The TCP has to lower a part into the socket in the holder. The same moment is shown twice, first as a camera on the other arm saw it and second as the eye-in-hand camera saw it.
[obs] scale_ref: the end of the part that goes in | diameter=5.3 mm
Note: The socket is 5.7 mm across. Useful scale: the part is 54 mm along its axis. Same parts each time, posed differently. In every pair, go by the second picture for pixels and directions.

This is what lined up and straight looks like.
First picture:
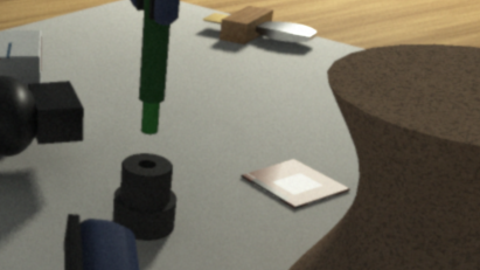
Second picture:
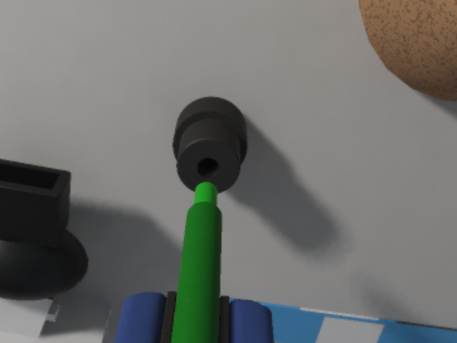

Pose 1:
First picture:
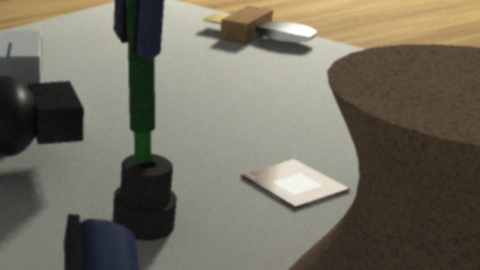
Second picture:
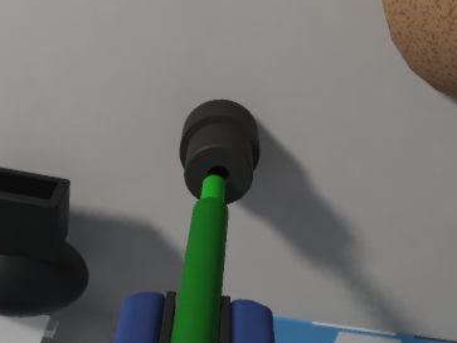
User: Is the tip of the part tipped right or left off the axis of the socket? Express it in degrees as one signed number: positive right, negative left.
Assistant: 2

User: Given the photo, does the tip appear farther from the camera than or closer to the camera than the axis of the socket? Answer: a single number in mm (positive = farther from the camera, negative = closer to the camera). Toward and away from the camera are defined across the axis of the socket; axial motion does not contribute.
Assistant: 1

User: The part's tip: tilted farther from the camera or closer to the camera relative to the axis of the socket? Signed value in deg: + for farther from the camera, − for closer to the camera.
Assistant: -3

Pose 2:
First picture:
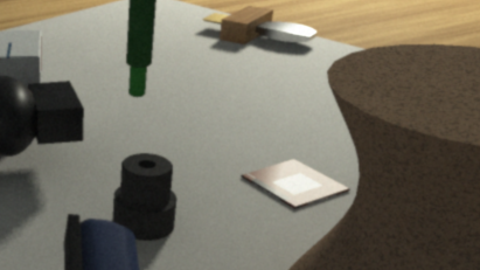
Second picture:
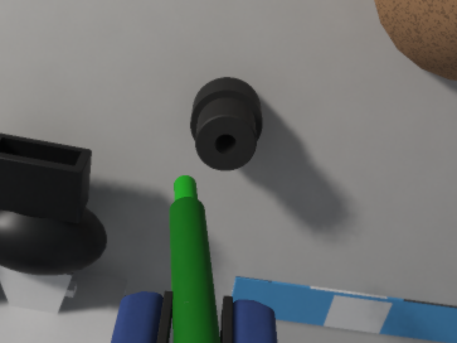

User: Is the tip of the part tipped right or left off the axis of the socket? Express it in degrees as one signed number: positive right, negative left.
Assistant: -6

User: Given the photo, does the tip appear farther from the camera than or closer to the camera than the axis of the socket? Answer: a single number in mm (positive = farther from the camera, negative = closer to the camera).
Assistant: 1

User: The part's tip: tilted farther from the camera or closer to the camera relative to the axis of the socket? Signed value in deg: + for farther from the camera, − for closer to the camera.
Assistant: -2

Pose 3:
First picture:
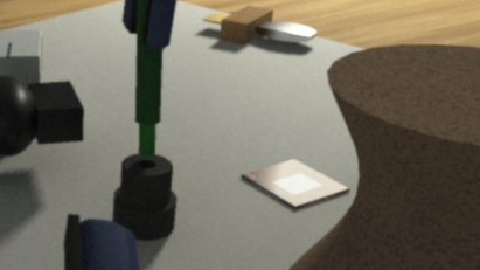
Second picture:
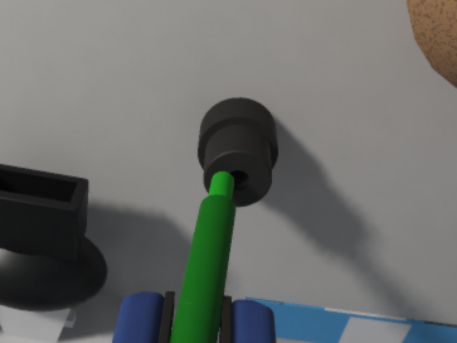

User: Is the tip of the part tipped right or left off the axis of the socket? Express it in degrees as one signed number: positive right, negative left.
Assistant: 5

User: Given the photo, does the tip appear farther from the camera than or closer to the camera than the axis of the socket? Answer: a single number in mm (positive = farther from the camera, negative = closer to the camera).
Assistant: -1
